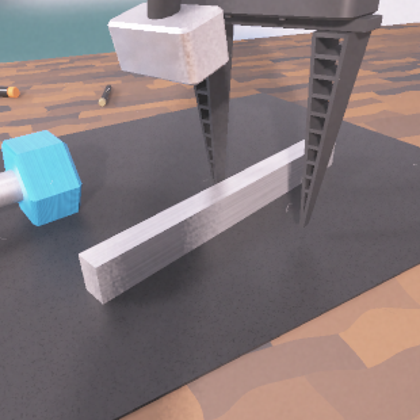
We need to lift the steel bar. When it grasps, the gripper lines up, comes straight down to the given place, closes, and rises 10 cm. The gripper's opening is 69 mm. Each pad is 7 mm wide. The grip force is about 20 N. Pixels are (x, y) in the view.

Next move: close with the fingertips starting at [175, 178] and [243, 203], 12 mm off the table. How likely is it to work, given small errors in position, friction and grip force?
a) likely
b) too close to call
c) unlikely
b
